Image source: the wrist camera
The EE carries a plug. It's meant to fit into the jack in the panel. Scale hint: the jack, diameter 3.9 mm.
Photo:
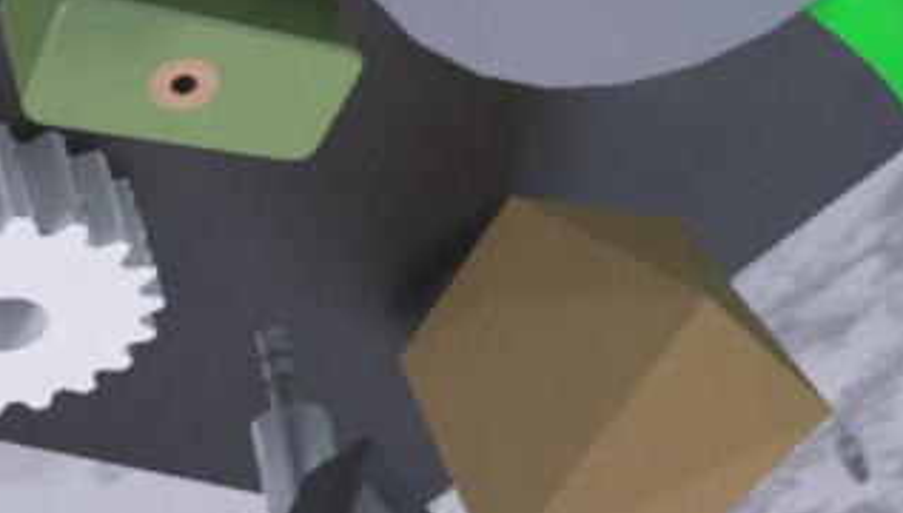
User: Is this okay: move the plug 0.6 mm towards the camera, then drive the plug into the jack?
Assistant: No. Tilt the plug's back end 6° right and 3° towards the camera, pivoting on its tip. Then make that move, and push it straight in.
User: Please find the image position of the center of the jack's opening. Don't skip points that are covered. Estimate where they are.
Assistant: (183, 84)
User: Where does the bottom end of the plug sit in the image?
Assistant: (270, 329)
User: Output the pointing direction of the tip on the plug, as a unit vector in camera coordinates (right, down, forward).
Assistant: [-0.28, -0.85, 0.44]
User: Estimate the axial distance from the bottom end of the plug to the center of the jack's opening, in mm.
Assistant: 44.9 mm
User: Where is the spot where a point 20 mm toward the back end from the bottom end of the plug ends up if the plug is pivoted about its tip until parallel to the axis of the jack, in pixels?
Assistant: (314, 457)
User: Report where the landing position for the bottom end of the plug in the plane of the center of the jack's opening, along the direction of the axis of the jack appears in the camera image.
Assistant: (187, 86)
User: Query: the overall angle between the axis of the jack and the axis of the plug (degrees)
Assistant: 6°
